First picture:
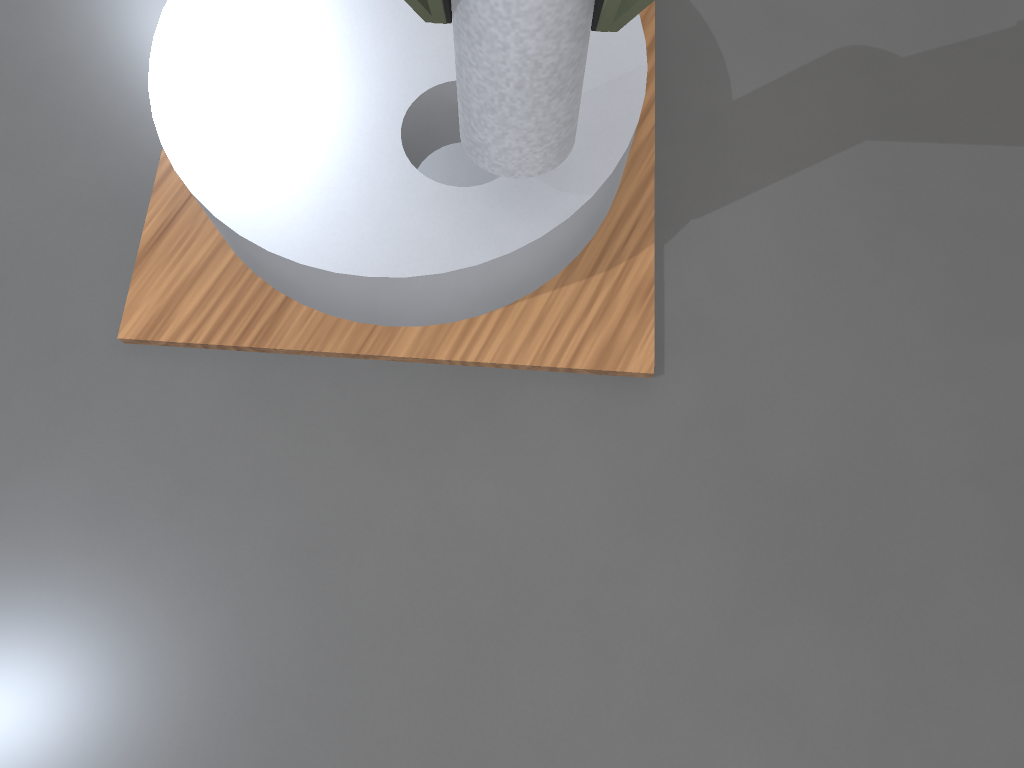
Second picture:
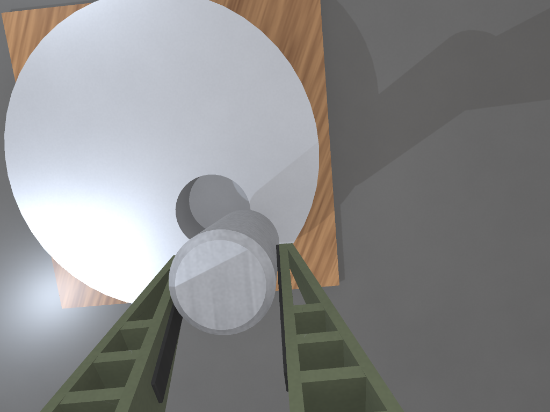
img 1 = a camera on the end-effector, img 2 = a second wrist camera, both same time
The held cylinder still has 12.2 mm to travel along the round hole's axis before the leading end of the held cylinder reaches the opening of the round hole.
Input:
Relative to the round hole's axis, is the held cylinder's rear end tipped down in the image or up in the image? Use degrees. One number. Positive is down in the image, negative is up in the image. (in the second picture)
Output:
-6
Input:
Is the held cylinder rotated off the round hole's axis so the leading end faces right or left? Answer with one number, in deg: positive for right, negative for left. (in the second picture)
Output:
1
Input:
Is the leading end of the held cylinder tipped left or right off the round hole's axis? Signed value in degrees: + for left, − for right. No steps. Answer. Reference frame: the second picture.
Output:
-1
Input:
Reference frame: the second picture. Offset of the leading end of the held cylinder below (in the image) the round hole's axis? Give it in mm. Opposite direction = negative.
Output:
8.5
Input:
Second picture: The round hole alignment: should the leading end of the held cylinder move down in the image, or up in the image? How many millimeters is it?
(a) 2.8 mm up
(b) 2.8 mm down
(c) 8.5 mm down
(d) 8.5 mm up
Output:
d
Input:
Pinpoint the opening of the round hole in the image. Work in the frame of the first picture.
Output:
(463, 132)
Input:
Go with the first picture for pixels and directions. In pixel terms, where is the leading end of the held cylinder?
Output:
(517, 138)
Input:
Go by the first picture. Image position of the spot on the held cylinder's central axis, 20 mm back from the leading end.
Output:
(520, 60)
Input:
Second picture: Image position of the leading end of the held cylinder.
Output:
(245, 242)
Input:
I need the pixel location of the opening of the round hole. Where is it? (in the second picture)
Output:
(212, 212)
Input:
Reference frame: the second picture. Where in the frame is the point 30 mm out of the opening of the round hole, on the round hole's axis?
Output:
(197, 231)
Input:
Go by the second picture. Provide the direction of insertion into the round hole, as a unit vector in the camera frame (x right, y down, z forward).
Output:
[0.02, -0.18, 0.98]
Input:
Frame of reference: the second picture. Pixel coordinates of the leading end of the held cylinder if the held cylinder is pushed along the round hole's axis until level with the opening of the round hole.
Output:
(248, 233)
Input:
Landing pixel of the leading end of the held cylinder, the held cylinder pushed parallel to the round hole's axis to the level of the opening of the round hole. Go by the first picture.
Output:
(515, 172)
